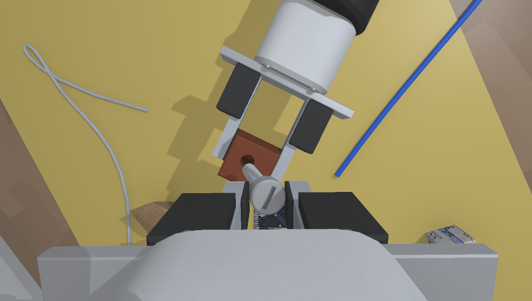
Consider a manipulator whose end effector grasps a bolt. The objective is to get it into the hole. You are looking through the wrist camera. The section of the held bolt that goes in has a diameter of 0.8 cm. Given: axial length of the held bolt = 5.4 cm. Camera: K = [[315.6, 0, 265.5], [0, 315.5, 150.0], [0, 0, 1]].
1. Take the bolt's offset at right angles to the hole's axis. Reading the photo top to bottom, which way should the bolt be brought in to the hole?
Toward the top
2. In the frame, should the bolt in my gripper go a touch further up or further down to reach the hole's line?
up
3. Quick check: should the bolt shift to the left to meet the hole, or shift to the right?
It should shift to the left.
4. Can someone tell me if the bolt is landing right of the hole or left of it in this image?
It's landing right of it.
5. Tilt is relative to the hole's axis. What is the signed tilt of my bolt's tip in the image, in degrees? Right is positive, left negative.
-12°
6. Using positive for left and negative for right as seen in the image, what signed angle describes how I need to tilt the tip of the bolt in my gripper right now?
-12°
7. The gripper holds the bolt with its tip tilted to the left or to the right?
The tip is tilted to the left.
